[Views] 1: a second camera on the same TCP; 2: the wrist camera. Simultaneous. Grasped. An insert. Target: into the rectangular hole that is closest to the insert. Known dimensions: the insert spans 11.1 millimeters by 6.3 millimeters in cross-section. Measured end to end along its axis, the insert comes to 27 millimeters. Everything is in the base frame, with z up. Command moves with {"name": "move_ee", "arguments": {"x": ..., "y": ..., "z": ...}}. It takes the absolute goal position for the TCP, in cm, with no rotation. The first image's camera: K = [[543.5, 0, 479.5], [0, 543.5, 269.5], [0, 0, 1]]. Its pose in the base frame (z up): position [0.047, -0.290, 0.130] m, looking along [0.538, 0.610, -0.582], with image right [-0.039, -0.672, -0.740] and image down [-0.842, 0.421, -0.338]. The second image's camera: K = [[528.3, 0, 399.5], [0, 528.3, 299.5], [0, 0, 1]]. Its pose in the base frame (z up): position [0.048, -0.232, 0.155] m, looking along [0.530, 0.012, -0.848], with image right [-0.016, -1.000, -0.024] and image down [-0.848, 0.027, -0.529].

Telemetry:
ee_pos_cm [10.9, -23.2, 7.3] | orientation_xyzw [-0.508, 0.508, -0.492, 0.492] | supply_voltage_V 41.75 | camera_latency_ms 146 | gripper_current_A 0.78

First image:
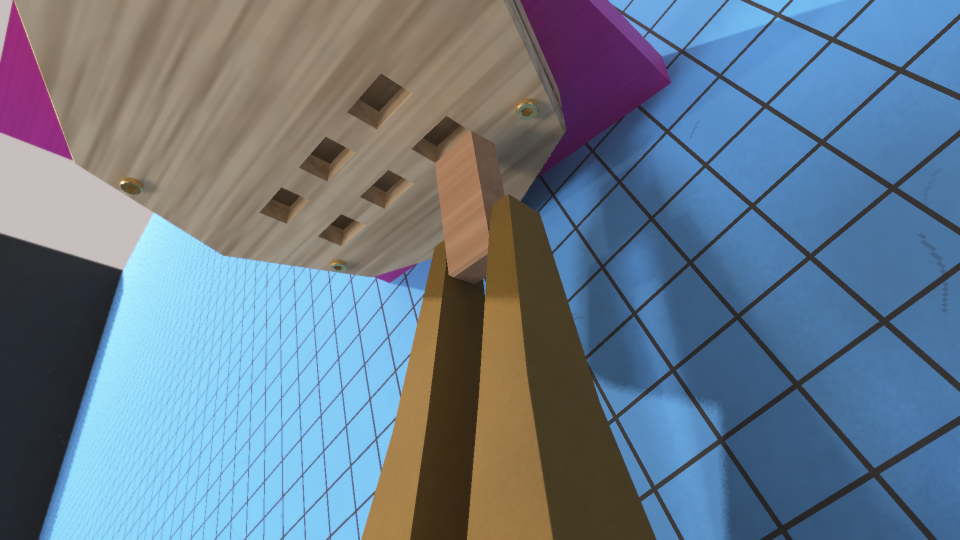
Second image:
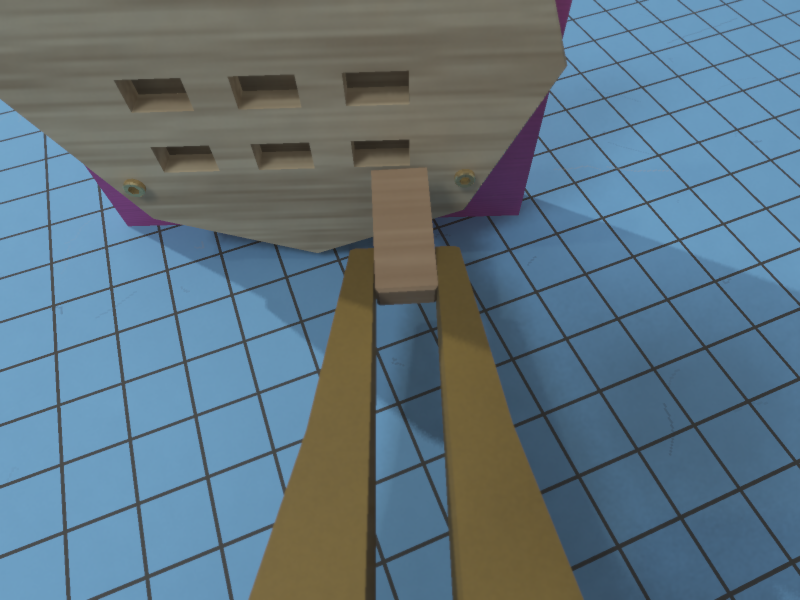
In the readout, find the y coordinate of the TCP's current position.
-23.2 cm

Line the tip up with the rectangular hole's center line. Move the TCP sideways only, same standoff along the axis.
{"name": "move_ee", "arguments": {"x": 10.9, "y": -22.8, "z": 7.6}}
